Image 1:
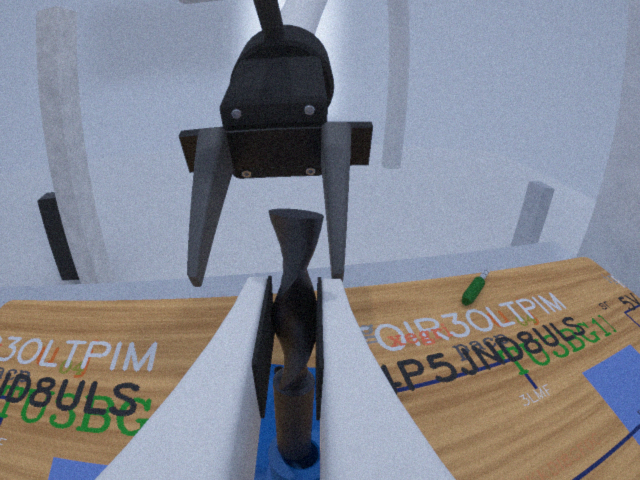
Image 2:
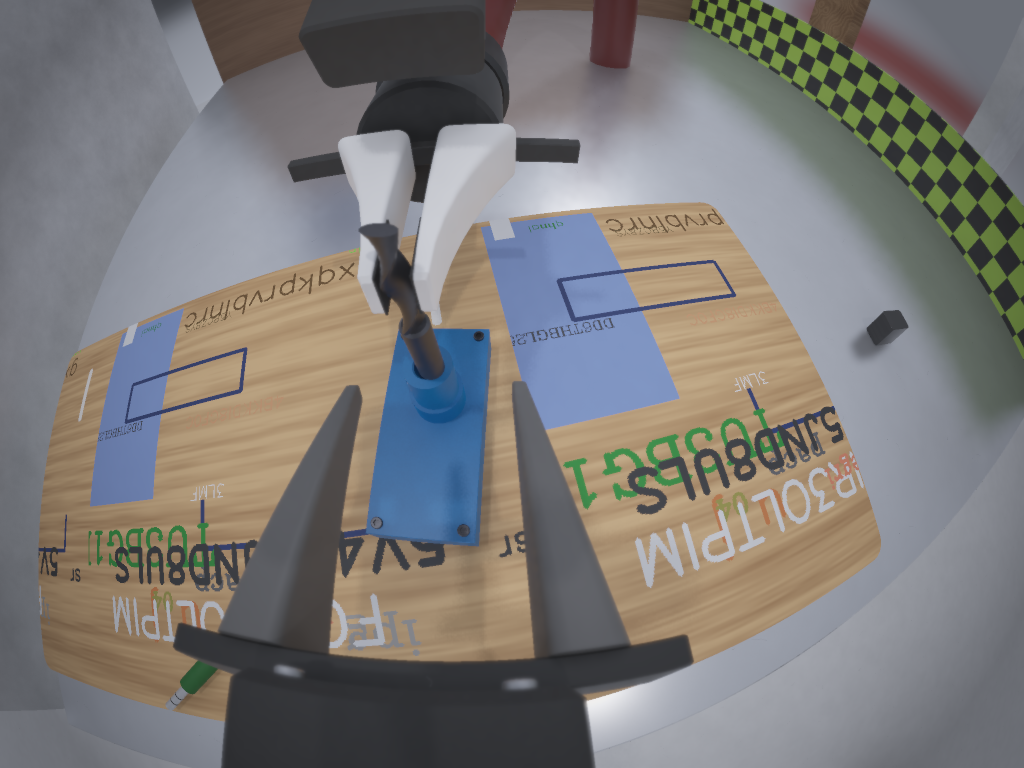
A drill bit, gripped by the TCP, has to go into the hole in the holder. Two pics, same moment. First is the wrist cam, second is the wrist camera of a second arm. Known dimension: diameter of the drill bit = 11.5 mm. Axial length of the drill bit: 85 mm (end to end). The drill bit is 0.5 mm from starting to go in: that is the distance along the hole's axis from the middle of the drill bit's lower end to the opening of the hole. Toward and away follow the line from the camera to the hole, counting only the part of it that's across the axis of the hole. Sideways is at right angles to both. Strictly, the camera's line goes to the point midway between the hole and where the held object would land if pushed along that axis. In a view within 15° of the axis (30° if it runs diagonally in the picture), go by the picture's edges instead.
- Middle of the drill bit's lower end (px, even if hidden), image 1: [294, 447]
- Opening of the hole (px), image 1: [300, 453]
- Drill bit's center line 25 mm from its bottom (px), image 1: [293, 406]
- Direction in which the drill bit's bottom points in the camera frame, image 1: [-0.04, 0.91, 0.40]
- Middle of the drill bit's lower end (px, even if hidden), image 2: [432, 368]
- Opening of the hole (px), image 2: [427, 365]
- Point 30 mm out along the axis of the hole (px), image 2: [412, 326]
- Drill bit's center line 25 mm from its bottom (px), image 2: [420, 341]
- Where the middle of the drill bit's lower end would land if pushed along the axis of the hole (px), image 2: [432, 369]
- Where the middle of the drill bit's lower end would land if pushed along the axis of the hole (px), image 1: [294, 448]
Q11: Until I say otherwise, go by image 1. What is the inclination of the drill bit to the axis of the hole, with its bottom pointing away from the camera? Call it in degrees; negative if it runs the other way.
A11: -4
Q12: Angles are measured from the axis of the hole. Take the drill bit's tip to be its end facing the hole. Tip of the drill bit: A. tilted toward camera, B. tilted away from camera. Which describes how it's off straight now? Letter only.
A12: A
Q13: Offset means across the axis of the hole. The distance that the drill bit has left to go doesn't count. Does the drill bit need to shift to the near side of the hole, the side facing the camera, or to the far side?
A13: near
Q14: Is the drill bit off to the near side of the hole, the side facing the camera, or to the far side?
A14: far
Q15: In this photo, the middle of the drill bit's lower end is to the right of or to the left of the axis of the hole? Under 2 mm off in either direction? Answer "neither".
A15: Left
